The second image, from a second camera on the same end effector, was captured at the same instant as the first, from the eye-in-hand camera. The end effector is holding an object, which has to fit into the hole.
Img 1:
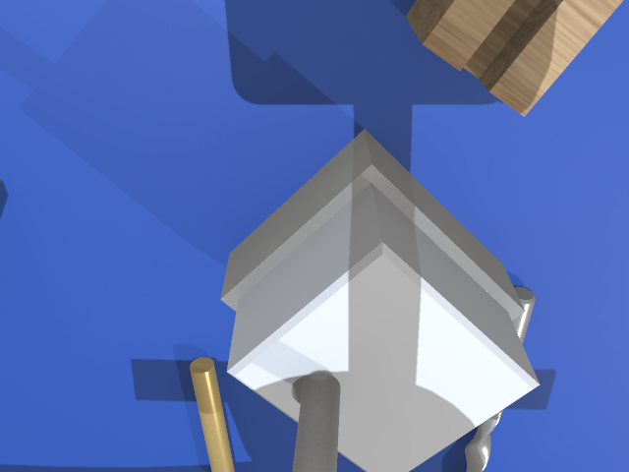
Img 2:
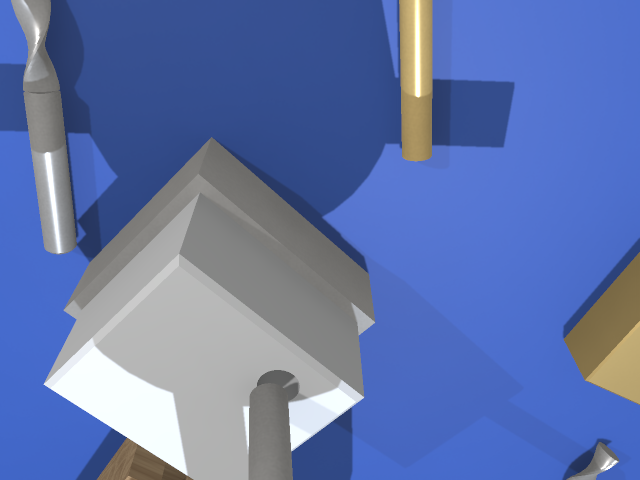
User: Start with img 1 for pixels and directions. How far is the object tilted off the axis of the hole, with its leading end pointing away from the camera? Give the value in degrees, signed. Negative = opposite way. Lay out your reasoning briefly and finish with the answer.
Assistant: If it were straight, the object would be seen about 42° from end-on
It's seen about 42° from end-on
Its rear end leans 42 - 42 = 0°
Answer: 0
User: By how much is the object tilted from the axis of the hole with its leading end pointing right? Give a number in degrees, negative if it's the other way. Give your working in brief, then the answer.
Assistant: Leading end at [321, 384]
20 mm back along its center line: [316, 451]
If it were straight, that would be at [323, 451]
The difference has a component of 7.2 px left
At about 4.87 px/mm, that's 7.2 / 4.87 = 1.5 mm
Its rear end leans asin(1.5 / 20) = 4° that way, so its leading end points right
Answer: 4
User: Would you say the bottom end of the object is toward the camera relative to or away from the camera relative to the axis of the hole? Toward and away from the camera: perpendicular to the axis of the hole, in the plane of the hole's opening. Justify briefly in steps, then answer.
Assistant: Img 1: leading end at [321, 384], hole at [312, 390]
Img 2: leading end at [268, 395], hole at [278, 386]
Let g be the gap along the axis, d the offset away from img 1's camera, and s the offset to the right in img 1
s ≈ 2.3 mm
In img 1 it looks -1.4 mm out along the axis: 0.67 g + 0.74 d - 0.01 s = -1.4
In img 2 it looks 2.1 mm out along the axis: 0.66 g - 0.75 d + 0.07 s = 2.1
Solving: g = 0.4 mm, d = -2.2 mm
Answer: toward
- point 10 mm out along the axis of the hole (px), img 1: [312, 422]
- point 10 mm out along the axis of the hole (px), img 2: [276, 418]
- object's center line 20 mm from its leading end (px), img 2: [270, 463]
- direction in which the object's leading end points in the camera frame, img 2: [-0.08, -0.49, 0.87]
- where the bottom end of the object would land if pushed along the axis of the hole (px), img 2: [268, 394]
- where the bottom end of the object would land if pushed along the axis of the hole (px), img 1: [321, 383]
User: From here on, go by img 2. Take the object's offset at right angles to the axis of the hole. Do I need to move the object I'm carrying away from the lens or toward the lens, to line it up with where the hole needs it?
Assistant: I need to move it toward the lens.
